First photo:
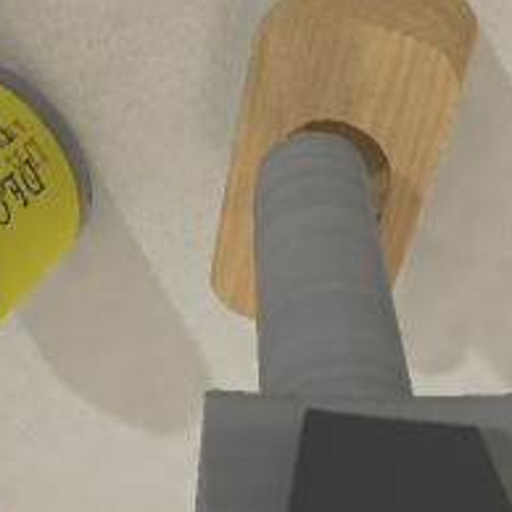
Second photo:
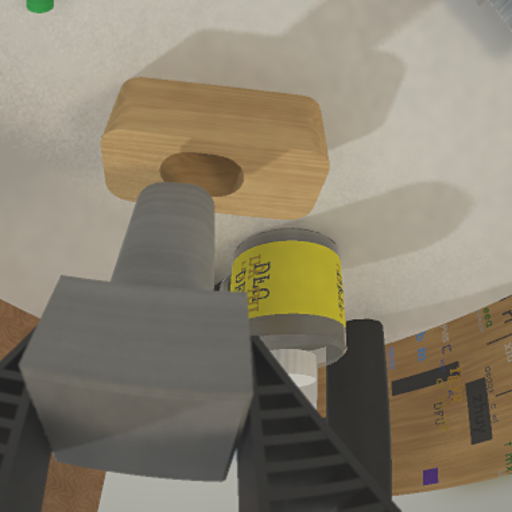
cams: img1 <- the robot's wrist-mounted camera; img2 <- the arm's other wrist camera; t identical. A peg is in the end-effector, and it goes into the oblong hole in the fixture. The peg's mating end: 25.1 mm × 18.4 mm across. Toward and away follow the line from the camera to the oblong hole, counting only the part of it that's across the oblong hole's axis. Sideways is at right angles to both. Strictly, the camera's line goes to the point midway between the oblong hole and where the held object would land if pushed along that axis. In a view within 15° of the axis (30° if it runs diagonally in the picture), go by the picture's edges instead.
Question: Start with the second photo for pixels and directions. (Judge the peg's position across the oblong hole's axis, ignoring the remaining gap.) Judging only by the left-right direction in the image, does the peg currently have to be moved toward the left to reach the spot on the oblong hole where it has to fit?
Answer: No

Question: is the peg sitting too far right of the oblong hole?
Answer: no

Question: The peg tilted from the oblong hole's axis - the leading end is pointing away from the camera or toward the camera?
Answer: away

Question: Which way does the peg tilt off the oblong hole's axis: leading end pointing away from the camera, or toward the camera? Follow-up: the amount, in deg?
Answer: 22.2° away

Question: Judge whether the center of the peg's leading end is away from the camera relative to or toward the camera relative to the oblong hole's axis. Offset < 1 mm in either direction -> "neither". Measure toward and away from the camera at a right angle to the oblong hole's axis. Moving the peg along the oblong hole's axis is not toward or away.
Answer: away

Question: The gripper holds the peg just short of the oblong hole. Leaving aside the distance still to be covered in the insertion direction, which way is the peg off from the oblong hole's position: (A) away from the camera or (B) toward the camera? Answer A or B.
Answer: A
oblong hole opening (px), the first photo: (330, 185)
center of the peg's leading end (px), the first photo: (308, 191)
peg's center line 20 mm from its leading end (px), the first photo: (317, 274)
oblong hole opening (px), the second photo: (201, 175)
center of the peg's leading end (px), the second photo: (175, 208)
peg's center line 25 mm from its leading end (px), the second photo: (167, 256)
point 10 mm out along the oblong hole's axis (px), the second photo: (198, 199)
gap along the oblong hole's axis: 13 mm
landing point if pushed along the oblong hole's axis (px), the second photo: (181, 176)
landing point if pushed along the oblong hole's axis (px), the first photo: (330, 153)

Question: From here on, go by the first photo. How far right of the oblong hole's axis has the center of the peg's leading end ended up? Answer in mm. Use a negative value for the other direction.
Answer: -3

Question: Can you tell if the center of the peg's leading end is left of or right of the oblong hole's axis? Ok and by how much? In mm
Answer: 3 mm left
